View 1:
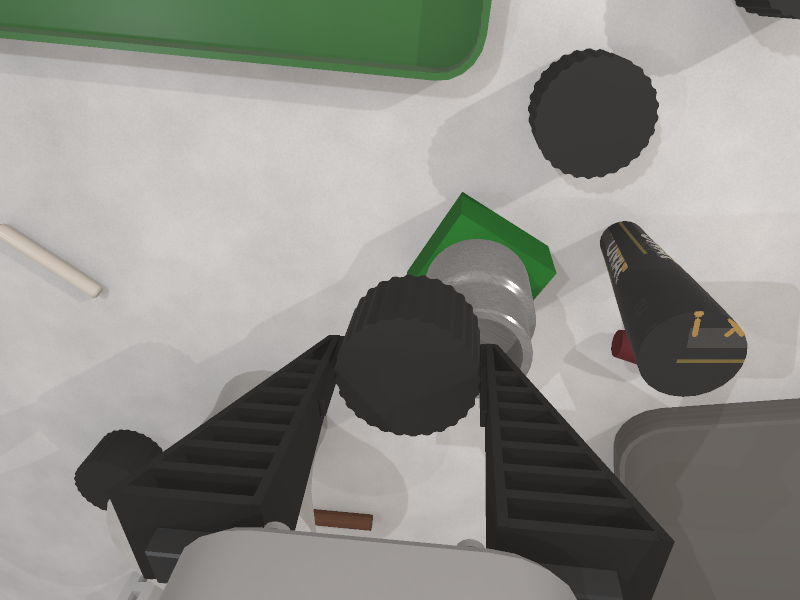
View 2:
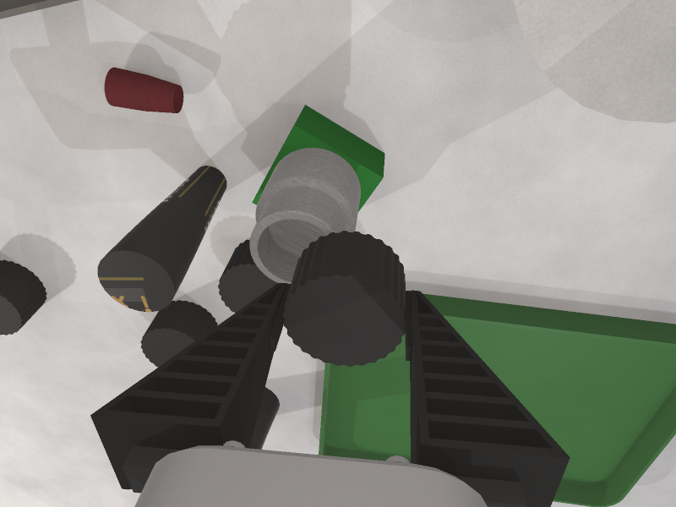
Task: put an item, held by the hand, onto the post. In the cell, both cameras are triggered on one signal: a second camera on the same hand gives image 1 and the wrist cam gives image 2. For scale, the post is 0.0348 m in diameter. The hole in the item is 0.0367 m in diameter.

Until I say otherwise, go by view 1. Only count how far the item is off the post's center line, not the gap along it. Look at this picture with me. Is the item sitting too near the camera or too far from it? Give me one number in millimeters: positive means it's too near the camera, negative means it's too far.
+8.4 mm

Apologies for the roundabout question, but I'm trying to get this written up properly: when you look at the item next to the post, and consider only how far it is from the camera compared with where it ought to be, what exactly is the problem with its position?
It's too close to the camera

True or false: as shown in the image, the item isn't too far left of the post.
False
